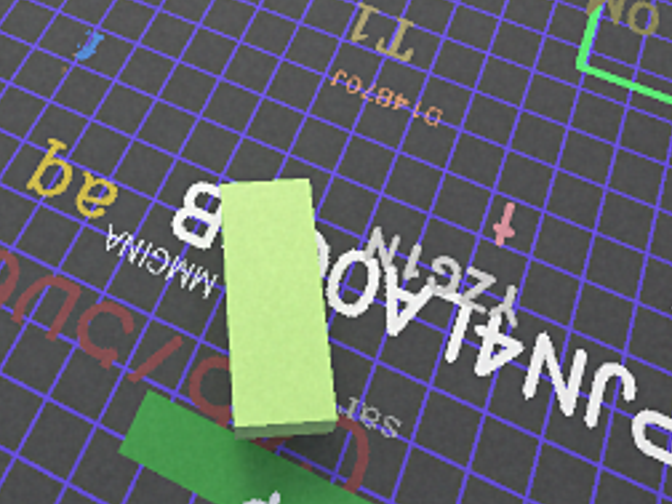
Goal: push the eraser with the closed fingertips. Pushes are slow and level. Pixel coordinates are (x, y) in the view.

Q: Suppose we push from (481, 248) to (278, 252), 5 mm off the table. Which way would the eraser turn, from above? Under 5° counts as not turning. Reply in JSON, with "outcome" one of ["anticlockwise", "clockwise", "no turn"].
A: {"outcome": "anticlockwise"}

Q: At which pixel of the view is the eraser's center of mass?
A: (273, 302)

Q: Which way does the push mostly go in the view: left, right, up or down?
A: left
